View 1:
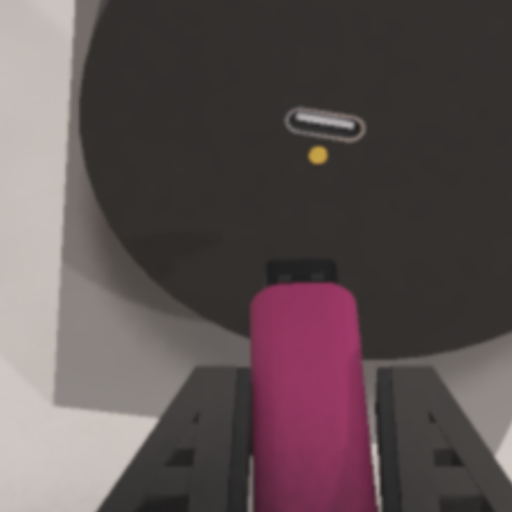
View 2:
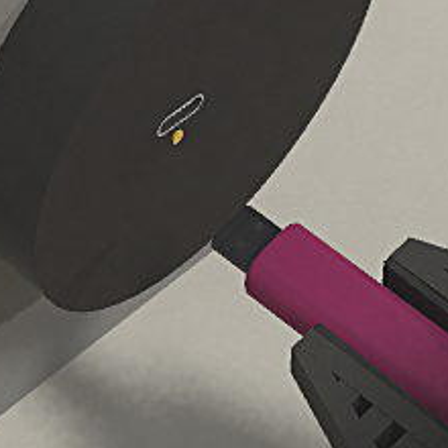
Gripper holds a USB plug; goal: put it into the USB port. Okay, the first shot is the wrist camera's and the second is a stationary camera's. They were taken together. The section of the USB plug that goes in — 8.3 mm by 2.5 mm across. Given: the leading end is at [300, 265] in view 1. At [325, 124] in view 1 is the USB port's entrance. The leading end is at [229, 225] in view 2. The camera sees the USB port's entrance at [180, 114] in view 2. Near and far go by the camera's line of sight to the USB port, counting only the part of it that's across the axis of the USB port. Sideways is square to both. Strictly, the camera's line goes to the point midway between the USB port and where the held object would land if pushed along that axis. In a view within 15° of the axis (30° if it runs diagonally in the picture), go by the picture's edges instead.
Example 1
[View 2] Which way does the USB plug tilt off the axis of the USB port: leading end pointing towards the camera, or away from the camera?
towards
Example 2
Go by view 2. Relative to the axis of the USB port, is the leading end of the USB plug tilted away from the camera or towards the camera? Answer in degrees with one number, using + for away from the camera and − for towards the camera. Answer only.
-2
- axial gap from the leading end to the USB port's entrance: 12 mm
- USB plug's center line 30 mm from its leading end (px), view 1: [313, 482]
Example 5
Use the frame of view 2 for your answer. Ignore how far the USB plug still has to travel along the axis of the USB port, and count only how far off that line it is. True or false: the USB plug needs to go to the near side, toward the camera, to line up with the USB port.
True
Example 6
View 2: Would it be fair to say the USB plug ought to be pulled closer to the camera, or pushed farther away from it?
pulled
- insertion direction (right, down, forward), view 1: [-0.02, -0.70, 0.72]
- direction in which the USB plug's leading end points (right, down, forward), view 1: [-0.05, -0.71, 0.70]
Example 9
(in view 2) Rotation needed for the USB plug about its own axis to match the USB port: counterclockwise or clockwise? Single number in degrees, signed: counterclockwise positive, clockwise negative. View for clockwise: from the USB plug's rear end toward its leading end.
-12
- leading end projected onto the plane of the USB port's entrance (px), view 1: [299, 202]
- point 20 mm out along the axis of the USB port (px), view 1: [330, 237]
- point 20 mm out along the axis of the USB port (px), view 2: [295, 202]
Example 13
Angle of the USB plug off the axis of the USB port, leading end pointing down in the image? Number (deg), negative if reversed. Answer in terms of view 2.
1
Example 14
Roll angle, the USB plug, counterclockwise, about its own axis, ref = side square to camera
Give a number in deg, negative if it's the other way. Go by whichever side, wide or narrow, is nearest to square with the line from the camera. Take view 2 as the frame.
-26
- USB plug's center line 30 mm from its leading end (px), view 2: [410, 361]
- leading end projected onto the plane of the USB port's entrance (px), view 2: [164, 175]
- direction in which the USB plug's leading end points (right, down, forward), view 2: [-0.72, -0.49, 0.49]
